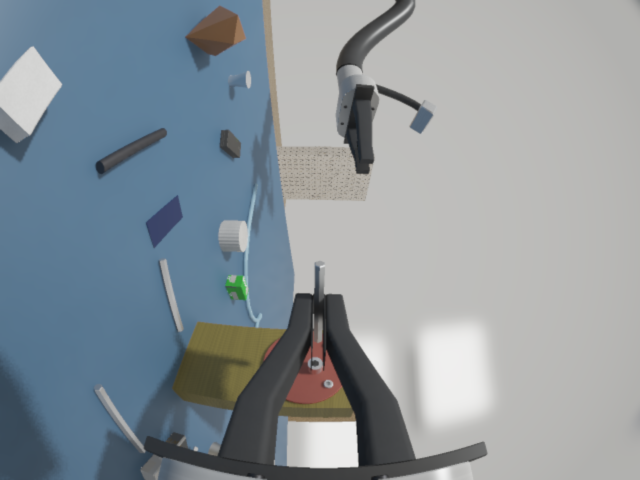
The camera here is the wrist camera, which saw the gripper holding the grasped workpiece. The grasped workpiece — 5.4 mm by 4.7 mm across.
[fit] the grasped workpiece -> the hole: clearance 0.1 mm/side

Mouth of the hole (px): [315, 363]
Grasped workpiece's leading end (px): [317, 339]
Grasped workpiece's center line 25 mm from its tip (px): [318, 311]
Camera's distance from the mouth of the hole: 17.7 cm
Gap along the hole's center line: 27 mm
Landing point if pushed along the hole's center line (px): [317, 362]
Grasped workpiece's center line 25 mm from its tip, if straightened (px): [318, 312]
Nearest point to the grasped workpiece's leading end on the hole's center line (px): [315, 340]
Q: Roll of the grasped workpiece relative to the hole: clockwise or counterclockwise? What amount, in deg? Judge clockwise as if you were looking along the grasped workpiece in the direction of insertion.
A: Hard to tell from this view: probably between 22° clockwise and 13° counterclockwise. I'd look again from closer, or from another side.
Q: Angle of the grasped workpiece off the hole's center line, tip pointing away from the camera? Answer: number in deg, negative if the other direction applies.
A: -3
